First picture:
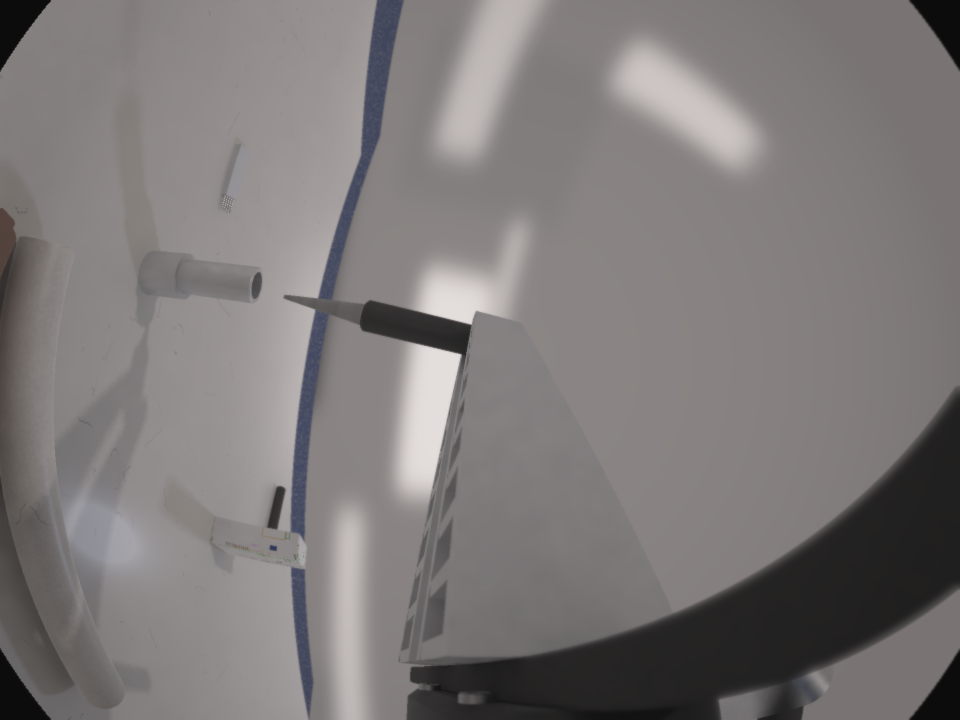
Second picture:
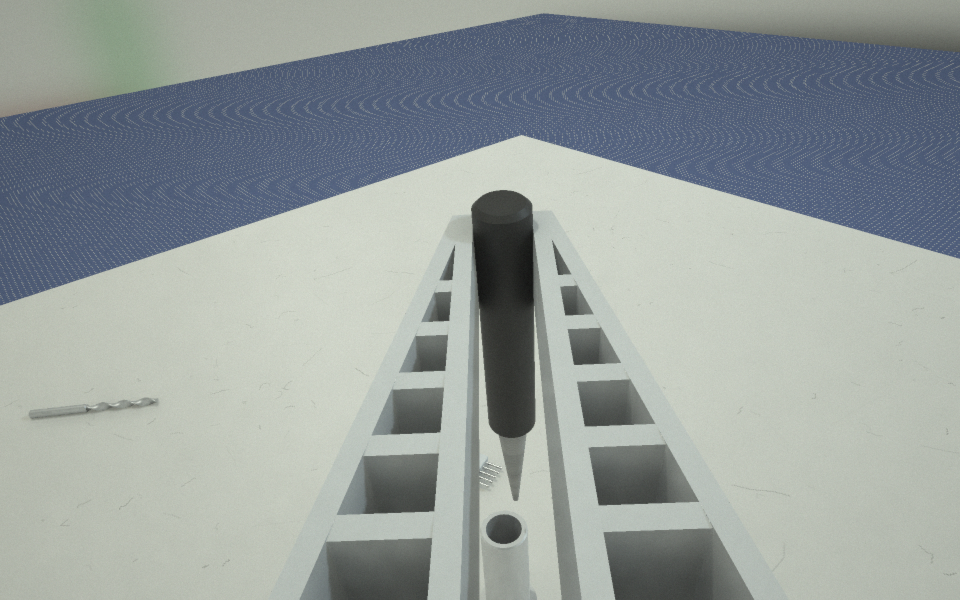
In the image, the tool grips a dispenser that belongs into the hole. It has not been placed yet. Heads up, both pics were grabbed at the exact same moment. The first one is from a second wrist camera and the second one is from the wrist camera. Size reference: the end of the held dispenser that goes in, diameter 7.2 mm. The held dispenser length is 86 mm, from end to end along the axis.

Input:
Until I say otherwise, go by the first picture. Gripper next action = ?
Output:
Swing the dispenser's rear end 3.9 deg up in the image and 6.4 deg farther from the camera, pivoting on its tip. Shift the dispenser 2.5 mm up in the image and 2.5 mm closer to the camera. Then push it straight in.
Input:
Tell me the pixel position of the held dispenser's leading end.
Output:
[284, 296]
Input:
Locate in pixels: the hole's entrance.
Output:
[256, 285]
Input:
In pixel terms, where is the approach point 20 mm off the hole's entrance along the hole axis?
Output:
[310, 293]
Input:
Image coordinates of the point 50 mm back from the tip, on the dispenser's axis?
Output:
[423, 329]
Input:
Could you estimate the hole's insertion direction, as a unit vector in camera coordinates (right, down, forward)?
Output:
[-0.95, -0.15, -0.28]
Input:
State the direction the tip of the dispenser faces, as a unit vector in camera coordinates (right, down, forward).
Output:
[-0.96, -0.23, -0.18]
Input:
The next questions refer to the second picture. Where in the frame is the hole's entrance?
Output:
[503, 528]
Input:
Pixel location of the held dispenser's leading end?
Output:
[515, 498]
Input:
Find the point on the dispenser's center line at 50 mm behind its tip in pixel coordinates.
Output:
[508, 356]
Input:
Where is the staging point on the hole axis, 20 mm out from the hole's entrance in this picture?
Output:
[500, 473]
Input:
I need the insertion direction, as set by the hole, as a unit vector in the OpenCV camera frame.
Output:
[0.06, 0.86, 0.51]
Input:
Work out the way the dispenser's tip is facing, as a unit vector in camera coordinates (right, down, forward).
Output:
[0.06, 0.78, 0.62]
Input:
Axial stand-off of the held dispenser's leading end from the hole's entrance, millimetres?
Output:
10.2 mm
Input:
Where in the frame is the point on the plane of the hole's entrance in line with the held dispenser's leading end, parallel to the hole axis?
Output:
[516, 525]
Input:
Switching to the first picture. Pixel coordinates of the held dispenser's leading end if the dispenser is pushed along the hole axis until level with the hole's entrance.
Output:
[258, 292]
